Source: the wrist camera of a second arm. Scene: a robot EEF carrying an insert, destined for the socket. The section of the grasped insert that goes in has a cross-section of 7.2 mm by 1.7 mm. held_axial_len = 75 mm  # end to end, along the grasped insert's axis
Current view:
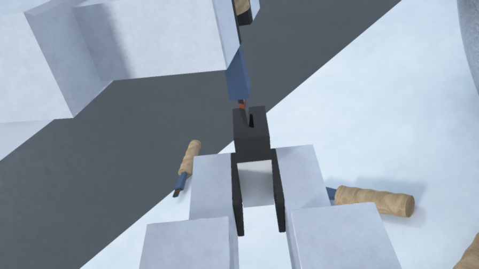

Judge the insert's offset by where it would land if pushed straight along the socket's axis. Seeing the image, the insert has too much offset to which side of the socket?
The left
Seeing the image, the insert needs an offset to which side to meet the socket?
The right
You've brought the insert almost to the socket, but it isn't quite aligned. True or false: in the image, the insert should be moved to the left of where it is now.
False
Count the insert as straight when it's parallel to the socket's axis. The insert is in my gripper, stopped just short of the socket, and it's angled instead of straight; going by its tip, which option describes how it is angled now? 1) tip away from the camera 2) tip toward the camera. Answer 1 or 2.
2
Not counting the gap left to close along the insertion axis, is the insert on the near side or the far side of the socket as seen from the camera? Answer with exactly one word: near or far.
near
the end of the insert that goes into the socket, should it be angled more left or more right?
left
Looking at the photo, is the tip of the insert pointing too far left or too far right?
It's pointing too far right.
